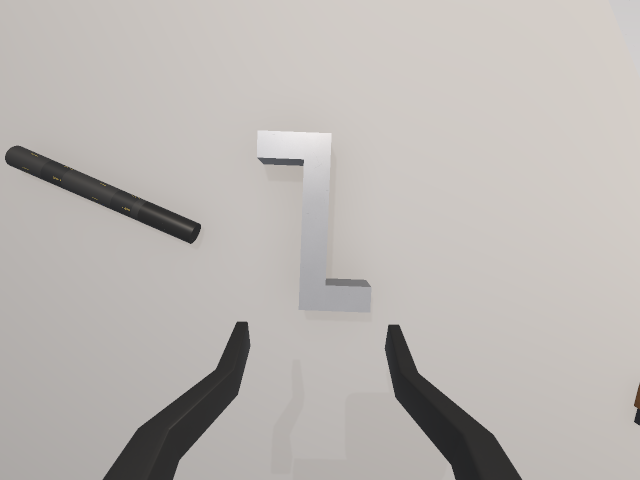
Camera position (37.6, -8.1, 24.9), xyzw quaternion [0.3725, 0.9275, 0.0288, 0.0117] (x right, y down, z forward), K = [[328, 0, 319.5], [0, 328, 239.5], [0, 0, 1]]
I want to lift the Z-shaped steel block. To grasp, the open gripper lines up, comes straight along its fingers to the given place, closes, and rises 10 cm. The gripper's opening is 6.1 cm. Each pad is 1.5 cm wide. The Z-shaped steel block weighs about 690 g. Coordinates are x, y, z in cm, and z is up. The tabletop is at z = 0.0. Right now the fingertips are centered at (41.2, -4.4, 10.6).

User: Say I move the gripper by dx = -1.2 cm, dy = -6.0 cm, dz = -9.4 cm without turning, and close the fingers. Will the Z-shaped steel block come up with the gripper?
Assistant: No

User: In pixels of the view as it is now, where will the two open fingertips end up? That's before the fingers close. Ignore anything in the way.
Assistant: (230, 218) and (315, 220)

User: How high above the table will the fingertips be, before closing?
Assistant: 1.2 cm

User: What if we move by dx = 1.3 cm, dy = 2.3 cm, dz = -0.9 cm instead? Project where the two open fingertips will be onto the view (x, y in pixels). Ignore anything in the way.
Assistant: (267, 380) and (394, 382)

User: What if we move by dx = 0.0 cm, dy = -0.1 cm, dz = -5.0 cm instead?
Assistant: (265, 303) and (367, 305)
